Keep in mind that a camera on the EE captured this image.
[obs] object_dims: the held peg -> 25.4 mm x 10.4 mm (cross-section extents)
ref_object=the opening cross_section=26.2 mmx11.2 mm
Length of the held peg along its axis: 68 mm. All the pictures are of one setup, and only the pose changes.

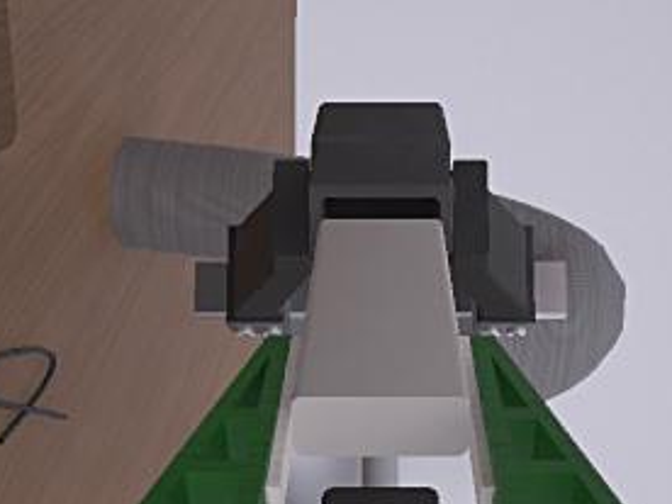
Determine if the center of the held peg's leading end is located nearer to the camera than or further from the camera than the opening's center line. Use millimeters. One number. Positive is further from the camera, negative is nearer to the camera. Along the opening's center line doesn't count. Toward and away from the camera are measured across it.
0.0
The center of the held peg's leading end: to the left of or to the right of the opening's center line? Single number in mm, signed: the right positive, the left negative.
0.0
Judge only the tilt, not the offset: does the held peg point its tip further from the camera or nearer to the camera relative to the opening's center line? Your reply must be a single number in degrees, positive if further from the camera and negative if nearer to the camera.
0.0
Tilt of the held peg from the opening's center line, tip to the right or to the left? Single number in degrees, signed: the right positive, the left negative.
0.0
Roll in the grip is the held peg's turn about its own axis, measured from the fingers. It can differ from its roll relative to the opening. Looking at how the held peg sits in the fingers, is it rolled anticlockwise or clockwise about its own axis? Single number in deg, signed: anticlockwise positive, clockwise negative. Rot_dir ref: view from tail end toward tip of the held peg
0.0
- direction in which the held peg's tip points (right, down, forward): [0.00, -0.52, 0.86]
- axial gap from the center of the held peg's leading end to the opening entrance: 11.9 mm

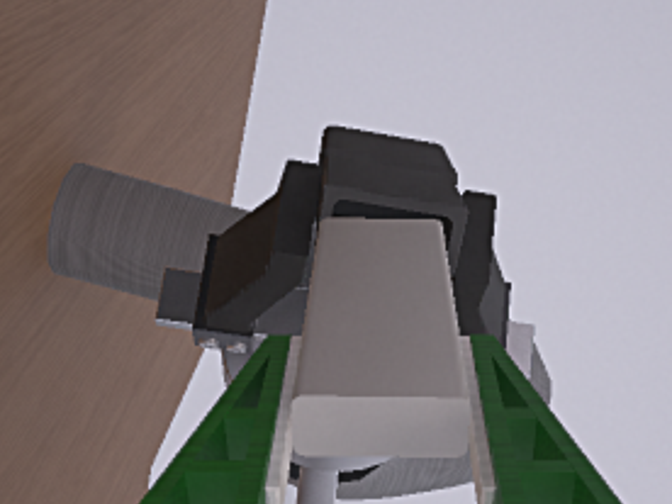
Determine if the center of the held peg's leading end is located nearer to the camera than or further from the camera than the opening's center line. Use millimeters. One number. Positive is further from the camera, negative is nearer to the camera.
-0.9
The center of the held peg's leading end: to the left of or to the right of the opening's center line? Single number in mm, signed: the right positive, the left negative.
-2.4
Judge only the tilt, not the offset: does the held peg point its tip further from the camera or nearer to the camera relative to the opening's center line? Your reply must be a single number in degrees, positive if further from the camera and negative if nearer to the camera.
-5.5
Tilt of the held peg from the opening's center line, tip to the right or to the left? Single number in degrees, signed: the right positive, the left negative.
3.0
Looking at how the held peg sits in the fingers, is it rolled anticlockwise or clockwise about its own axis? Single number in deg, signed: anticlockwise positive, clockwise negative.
-0.8
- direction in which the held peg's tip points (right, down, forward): [0.00, -0.52, 0.86]
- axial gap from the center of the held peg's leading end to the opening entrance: 8.8 mm

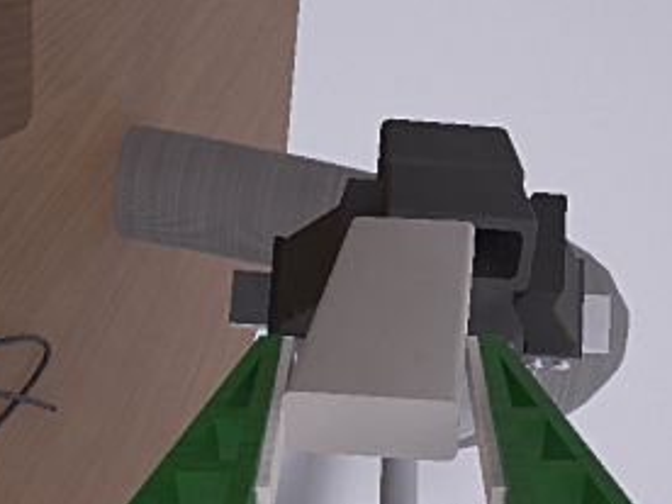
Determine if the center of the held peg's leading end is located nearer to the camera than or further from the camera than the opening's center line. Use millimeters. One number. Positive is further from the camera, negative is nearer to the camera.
-4.7
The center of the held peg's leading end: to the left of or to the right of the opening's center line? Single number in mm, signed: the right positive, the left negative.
-9.5
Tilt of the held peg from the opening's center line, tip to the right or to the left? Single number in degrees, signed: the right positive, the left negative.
6.7
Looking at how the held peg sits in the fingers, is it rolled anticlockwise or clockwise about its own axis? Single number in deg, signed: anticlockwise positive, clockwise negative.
0.0
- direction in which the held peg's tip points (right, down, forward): [0.12, -0.51, 0.85]
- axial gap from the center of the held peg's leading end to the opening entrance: 2.7 mm

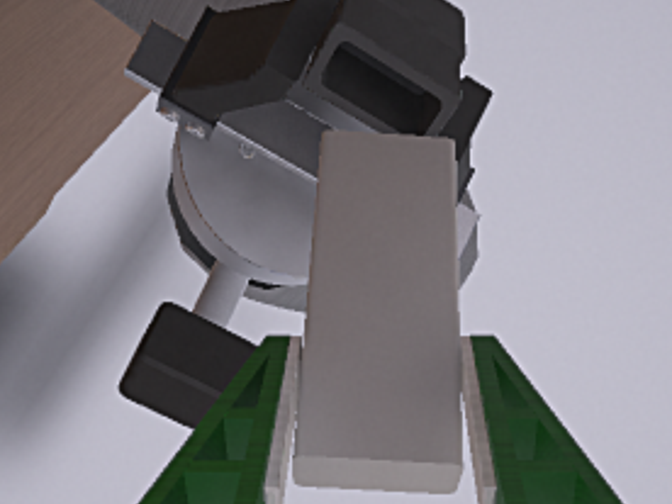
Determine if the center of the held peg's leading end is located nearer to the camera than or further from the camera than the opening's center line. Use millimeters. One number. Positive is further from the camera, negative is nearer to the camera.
0.8
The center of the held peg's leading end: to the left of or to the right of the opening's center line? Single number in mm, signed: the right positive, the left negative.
3.1
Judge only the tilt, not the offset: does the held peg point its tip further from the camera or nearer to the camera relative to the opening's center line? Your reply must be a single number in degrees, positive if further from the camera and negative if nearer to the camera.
-20.1
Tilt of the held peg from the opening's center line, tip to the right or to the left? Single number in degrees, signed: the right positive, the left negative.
-4.7
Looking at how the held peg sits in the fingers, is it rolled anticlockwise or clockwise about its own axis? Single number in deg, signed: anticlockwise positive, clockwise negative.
-4.0
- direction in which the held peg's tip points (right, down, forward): [0.03, -0.84, 0.54]
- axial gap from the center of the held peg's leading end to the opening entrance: 30.5 mm

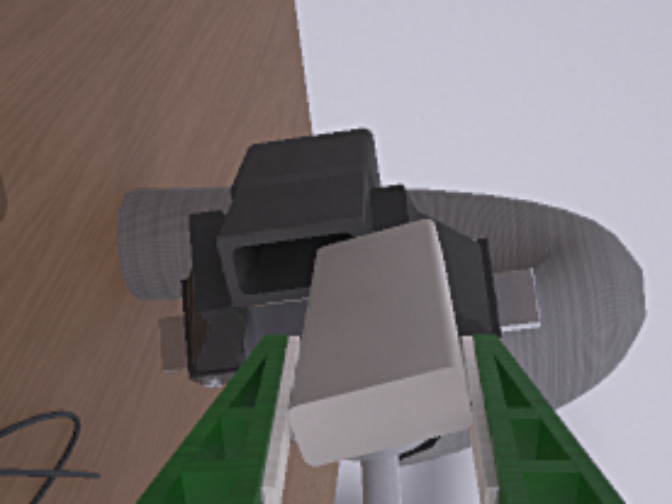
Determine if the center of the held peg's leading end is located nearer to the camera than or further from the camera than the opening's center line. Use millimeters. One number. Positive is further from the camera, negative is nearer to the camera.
-4.5
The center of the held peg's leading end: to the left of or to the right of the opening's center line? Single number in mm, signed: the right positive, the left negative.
17.3
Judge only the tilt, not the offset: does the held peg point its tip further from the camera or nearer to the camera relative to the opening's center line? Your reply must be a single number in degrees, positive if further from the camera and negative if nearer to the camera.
3.2
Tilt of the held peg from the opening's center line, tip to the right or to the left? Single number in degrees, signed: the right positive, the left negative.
0.3
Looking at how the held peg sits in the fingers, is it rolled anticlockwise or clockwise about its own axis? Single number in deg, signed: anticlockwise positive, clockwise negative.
16.0
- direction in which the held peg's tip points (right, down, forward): [0.00, -0.46, 0.89]
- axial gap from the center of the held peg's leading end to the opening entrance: 1.4 mm

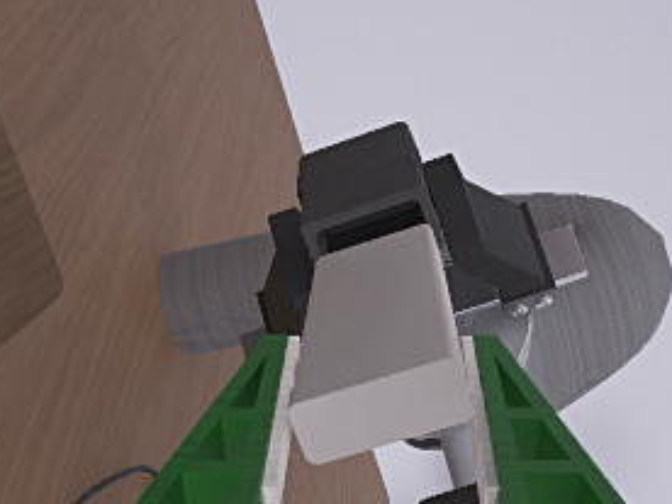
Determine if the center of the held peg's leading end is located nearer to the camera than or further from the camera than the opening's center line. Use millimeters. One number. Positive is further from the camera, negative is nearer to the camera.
-3.3
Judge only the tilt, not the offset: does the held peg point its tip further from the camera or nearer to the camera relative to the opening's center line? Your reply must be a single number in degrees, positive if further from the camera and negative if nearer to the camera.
2.6
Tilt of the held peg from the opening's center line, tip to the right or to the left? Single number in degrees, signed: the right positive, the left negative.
2.7
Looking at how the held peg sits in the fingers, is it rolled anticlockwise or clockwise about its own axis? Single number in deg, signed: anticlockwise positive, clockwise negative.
18.2
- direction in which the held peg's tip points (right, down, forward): [-0.01, -0.42, 0.91]
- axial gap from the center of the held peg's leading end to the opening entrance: 27.3 mm

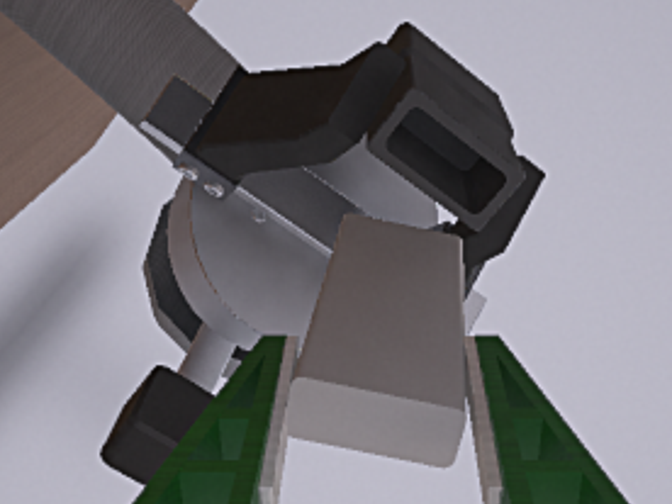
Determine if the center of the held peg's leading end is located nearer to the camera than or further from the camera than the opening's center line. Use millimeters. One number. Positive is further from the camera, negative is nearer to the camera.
12.7
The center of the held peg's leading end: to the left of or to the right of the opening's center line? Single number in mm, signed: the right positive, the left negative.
-11.8
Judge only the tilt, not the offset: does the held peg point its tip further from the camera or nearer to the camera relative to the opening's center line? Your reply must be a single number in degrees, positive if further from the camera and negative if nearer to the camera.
2.0
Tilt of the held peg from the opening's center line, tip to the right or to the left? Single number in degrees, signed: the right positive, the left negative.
3.7
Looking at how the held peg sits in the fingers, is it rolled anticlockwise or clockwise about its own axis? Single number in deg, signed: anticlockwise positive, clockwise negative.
-11.2
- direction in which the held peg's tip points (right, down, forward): [0.07, -0.49, 0.87]
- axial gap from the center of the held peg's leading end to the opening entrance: 12.5 mm

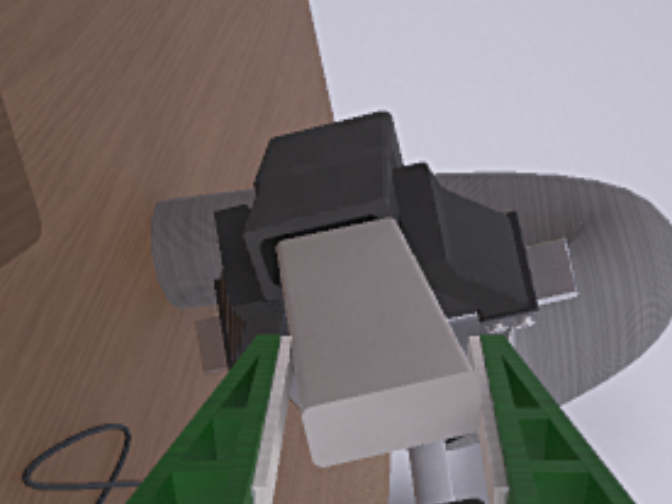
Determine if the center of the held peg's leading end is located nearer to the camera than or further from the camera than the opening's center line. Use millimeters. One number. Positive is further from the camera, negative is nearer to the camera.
-1.2
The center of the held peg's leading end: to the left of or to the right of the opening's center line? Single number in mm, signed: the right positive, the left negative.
3.3
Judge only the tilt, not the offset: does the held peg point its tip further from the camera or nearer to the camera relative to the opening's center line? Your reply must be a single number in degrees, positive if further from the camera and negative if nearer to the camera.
3.5
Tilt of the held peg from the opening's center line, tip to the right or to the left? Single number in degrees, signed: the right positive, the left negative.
-8.4
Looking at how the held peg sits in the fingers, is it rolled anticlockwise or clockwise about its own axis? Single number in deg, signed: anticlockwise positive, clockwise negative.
9.7
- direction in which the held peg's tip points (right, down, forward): [-0.15, -0.47, 0.87]
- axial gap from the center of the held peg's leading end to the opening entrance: 2.5 mm
